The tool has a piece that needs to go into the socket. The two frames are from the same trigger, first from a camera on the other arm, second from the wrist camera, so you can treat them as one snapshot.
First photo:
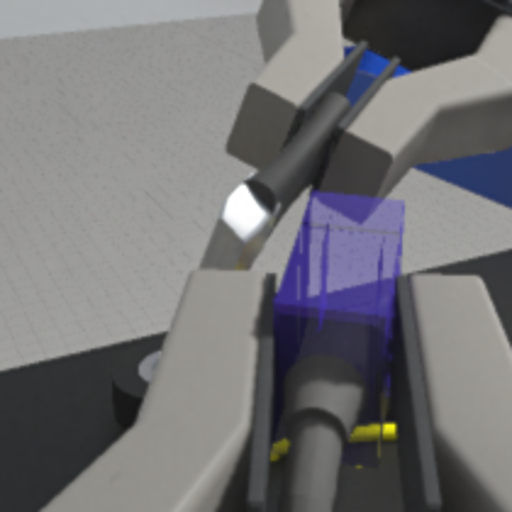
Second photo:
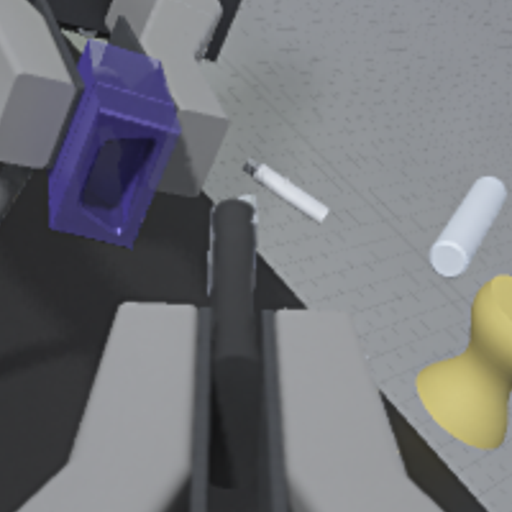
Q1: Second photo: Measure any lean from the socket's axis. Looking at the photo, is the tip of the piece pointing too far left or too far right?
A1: It's pointing too far right.

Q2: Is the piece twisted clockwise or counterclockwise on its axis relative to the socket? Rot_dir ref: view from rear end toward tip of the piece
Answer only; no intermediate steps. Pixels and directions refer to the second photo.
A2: Counterclockwise

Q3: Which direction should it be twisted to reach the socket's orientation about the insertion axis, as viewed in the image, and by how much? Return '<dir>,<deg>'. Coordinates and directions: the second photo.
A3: clockwise,19

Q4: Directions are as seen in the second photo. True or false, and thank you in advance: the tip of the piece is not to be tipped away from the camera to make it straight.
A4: True

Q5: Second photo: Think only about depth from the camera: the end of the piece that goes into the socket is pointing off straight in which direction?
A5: Away from the camera

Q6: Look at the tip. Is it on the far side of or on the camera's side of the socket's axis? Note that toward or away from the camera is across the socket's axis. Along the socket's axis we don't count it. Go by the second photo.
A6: Far side

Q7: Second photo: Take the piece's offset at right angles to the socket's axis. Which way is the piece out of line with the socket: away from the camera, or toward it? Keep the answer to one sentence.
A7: It is out of line away from the camera.
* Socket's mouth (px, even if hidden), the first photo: [355, 260]
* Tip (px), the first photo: [222, 255]
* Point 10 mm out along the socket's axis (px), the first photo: [364, 219]
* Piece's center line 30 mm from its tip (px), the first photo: [305, 156]
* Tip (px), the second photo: [231, 227]
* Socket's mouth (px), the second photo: [115, 181]
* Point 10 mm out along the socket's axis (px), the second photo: [122, 223]
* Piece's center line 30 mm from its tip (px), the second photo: [233, 369]
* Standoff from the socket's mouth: 0.7 mm
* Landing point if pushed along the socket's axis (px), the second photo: [231, 225]
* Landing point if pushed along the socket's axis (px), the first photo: [220, 258]
